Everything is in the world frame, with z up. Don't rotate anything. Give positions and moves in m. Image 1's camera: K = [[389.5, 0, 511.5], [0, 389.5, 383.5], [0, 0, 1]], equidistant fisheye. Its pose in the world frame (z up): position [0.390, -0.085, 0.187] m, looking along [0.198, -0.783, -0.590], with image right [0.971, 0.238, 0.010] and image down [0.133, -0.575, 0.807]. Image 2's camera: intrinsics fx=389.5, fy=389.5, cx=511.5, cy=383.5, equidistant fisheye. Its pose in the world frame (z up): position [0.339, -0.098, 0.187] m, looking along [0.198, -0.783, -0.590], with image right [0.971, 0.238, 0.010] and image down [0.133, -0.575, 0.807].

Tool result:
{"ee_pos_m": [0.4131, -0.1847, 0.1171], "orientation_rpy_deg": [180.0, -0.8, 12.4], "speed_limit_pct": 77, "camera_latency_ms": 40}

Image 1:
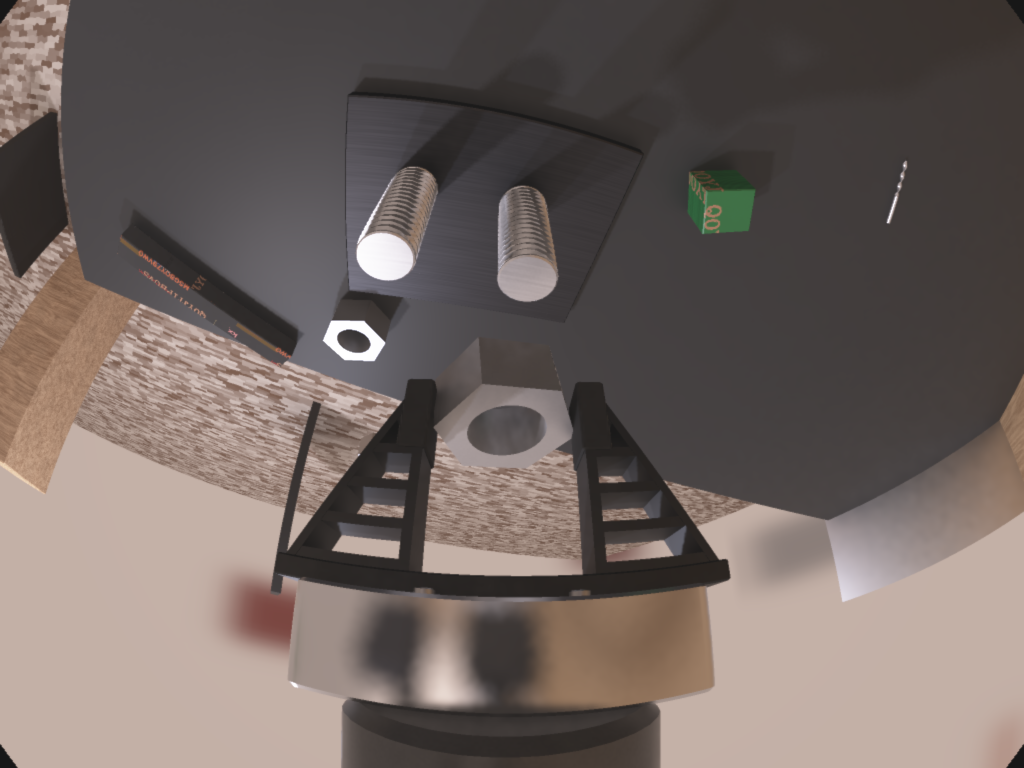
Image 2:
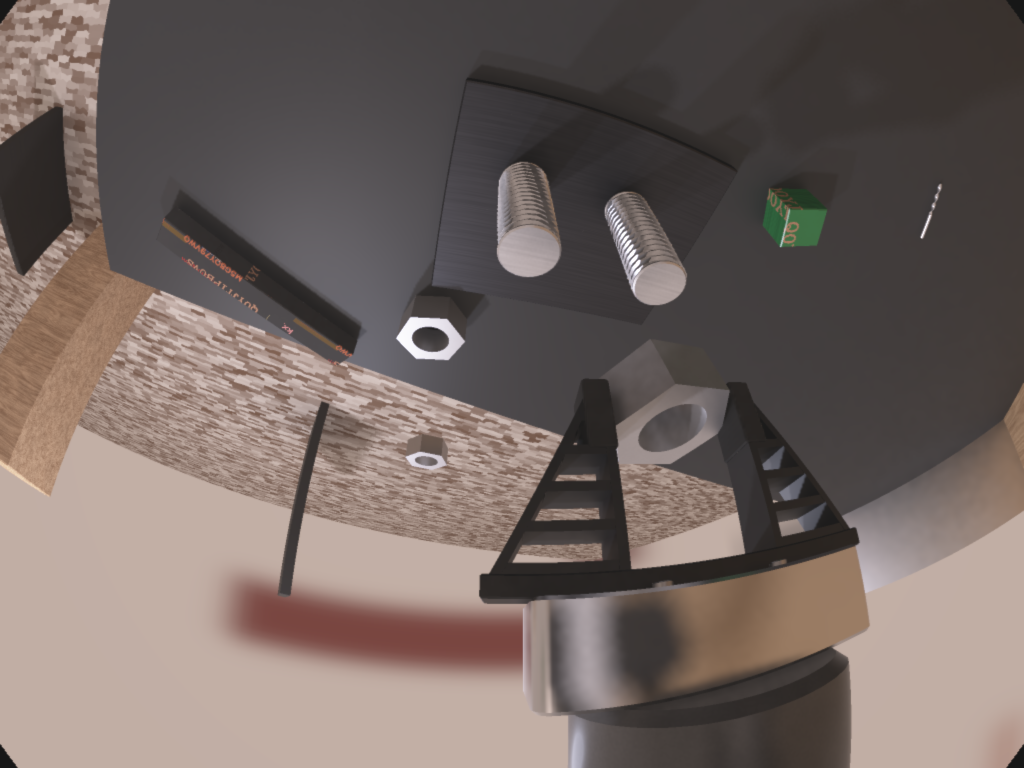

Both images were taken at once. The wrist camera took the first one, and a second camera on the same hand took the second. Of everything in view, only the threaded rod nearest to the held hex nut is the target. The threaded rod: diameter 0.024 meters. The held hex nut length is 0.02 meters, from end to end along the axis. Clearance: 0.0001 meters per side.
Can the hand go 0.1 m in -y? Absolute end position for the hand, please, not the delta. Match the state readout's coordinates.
[0.4131, -0.2847, 0.1171]

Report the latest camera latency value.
40 ms
